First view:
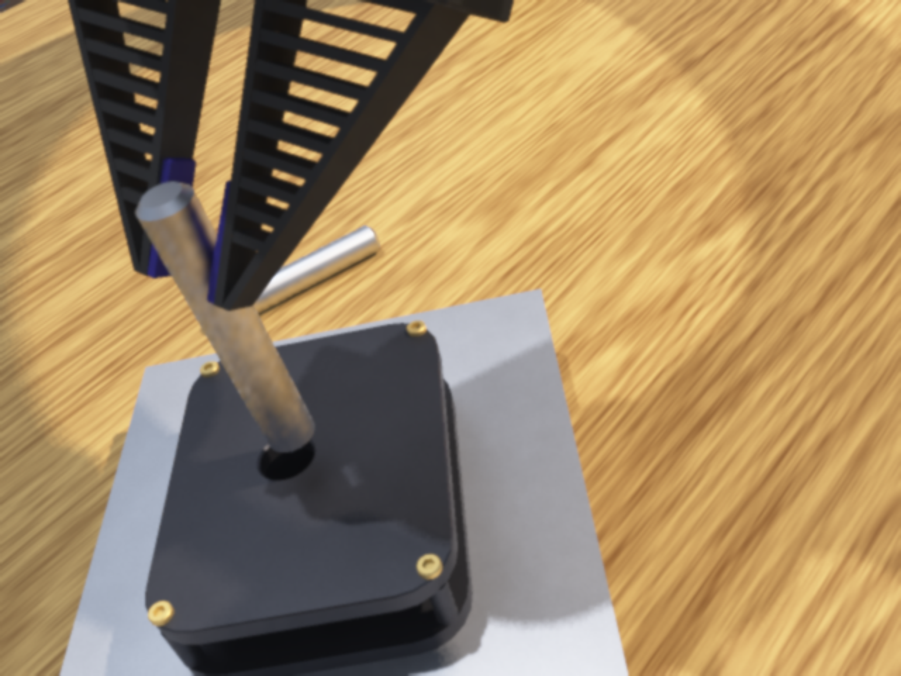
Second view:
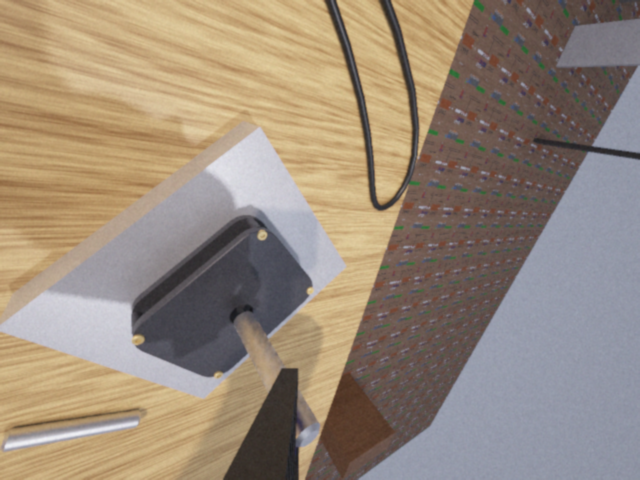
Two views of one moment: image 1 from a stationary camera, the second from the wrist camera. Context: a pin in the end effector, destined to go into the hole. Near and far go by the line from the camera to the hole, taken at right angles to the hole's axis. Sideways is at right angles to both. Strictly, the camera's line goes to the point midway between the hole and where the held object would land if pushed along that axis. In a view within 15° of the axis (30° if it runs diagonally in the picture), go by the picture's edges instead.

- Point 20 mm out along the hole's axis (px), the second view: (253, 338)
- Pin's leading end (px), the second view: (243, 318)
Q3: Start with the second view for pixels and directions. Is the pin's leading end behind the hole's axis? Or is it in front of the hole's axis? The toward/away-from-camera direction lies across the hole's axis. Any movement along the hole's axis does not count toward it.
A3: In front
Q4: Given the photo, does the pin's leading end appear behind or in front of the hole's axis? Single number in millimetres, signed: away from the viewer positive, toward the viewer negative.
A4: -5
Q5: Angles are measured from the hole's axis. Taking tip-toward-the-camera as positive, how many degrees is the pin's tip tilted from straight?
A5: 2 degrees
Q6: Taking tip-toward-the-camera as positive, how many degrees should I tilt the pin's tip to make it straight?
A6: -2 degrees
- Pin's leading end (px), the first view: (293, 437)
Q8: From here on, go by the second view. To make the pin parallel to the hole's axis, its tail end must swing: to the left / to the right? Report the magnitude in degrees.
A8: 1° left
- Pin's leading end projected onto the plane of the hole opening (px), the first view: (302, 457)
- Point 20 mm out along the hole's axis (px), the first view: (259, 400)
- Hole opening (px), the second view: (241, 314)
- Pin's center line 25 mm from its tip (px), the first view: (254, 364)
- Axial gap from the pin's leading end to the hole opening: 7 mm
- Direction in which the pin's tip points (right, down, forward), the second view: [-0.56, -0.46, 0.69]
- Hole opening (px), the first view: (286, 456)
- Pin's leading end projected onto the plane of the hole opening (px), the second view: (239, 310)
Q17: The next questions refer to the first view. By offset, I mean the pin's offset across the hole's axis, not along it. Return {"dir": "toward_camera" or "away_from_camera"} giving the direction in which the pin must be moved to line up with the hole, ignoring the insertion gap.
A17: {"dir": "away_from_camera"}
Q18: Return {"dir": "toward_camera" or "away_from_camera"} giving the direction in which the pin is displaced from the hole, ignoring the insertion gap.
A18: {"dir": "toward_camera"}
